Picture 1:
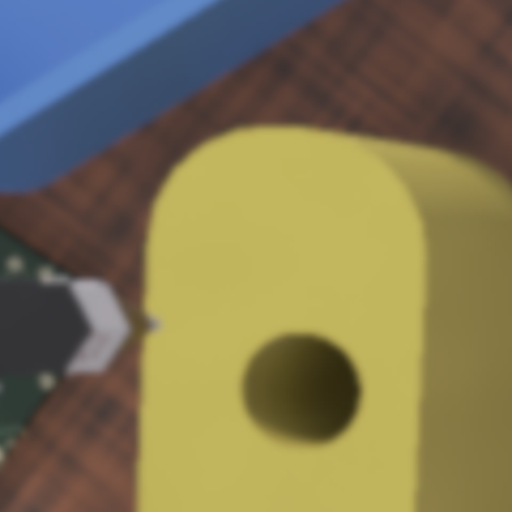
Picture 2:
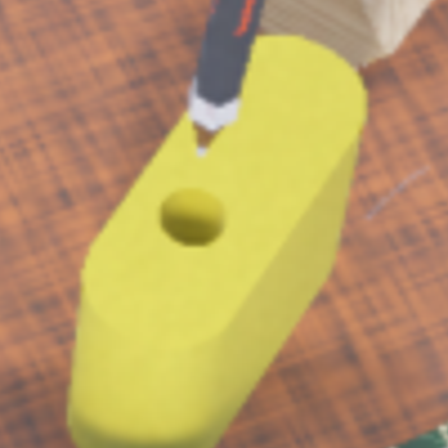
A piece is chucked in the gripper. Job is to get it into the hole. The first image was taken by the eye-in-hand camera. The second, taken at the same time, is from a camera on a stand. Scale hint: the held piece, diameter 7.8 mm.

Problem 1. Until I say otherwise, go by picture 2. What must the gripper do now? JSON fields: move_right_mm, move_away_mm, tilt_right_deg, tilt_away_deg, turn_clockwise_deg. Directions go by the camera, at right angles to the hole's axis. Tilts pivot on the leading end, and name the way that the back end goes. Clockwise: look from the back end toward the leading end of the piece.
{"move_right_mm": 0.3, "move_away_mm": 7.1, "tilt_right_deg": -3, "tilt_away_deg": 2, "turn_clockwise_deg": 0}
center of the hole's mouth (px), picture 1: (301, 390)
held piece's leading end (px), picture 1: (156, 324)
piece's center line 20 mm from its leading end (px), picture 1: (44, 325)
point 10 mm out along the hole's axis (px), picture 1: (266, 395)
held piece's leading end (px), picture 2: (200, 154)
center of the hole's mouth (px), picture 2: (192, 217)
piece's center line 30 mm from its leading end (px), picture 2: (225, 53)
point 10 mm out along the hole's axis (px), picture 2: (197, 185)
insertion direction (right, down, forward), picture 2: [0.00, 0.58, 0.82]
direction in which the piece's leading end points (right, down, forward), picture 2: [-0.04, 0.55, 0.84]
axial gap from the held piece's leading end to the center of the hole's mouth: 31 mm
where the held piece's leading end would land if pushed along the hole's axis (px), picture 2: (185, 255)
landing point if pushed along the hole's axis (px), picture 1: (277, 317)
